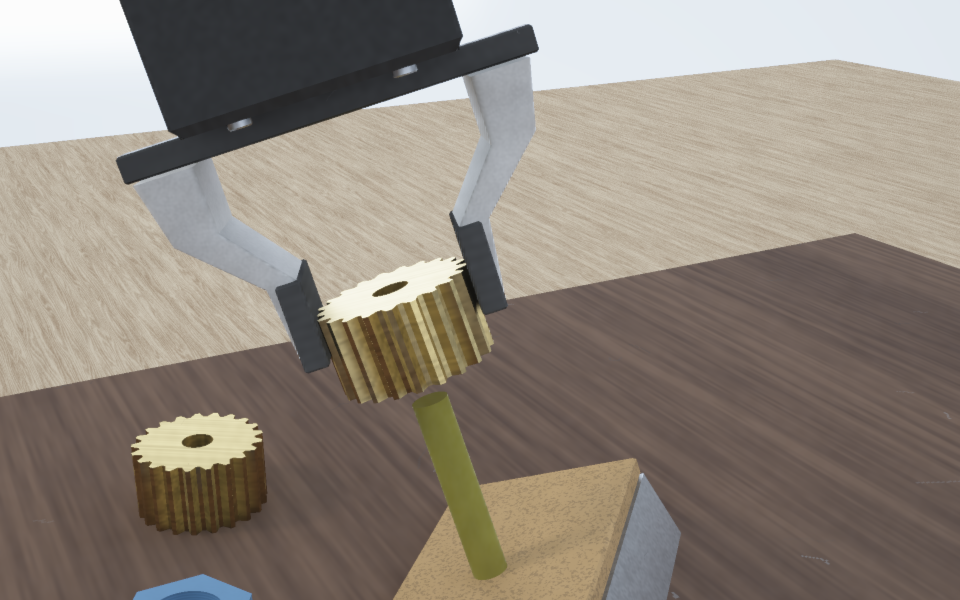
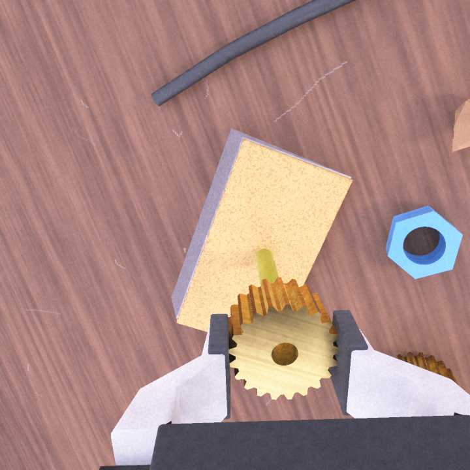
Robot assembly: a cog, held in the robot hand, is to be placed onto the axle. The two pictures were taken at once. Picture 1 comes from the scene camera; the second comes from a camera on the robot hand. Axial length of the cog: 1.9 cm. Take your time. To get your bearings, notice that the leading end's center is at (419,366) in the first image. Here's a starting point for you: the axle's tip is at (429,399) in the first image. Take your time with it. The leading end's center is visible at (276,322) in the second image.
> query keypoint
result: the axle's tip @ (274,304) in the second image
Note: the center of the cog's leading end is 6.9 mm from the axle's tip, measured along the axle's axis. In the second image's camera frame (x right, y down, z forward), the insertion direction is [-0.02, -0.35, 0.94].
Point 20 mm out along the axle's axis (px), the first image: (400,316)
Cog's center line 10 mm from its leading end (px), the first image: (404,325)
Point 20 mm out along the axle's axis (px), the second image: (281,335)
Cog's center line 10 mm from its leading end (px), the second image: (280,338)
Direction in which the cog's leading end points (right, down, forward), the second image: [-0.04, -0.33, 0.94]
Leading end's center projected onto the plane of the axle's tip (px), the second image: (274,311)
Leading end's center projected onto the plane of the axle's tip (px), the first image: (429,394)

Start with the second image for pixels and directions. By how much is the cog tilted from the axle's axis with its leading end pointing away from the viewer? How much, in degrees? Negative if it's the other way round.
0.7

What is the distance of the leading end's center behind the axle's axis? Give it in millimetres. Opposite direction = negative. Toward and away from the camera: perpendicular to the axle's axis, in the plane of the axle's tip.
3.1

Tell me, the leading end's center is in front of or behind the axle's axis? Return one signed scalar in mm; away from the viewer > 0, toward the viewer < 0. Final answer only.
3.1

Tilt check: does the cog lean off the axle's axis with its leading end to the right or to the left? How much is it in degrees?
1.1 degrees left
